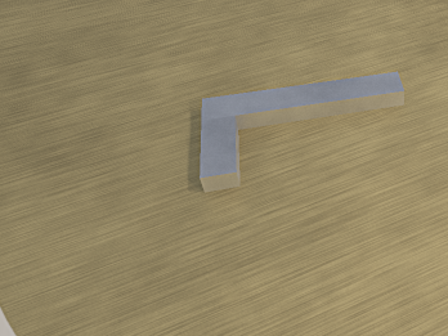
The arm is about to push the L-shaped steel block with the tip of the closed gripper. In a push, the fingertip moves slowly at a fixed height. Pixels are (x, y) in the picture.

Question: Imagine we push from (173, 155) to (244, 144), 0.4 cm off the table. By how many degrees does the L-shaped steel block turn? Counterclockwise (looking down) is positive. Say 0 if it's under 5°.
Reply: 12
